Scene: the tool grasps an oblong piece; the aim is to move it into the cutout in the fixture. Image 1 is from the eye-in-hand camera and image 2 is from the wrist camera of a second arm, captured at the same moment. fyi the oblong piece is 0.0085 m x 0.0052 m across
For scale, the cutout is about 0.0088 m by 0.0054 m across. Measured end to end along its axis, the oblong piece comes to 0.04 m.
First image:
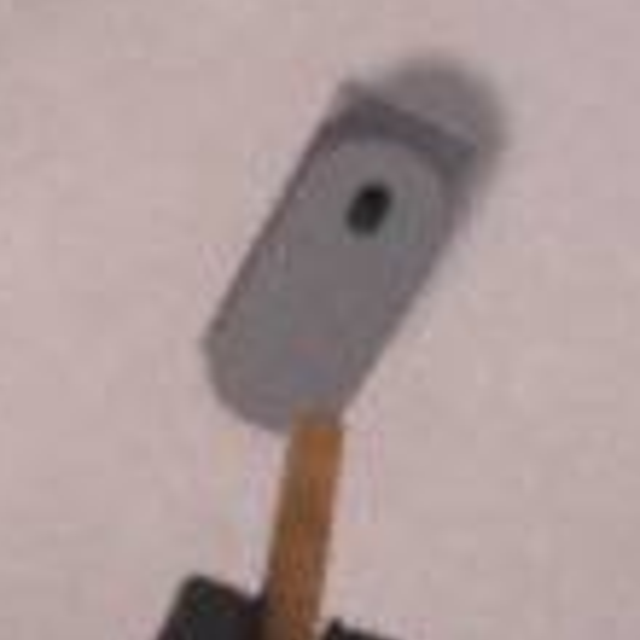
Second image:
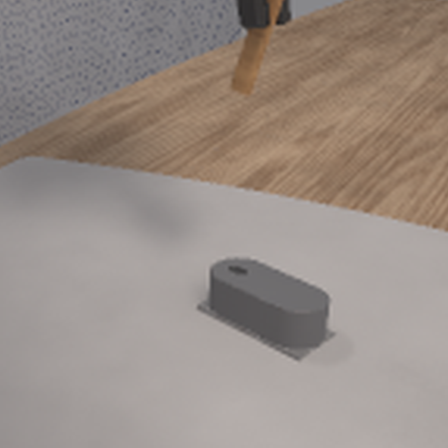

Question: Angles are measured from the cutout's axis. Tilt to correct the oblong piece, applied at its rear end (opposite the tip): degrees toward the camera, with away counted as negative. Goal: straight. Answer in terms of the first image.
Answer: 17°
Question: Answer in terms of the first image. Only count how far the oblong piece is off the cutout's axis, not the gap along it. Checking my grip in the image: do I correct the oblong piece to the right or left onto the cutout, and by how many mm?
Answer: Right, 3 mm
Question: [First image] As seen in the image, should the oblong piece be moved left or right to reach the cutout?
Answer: Right
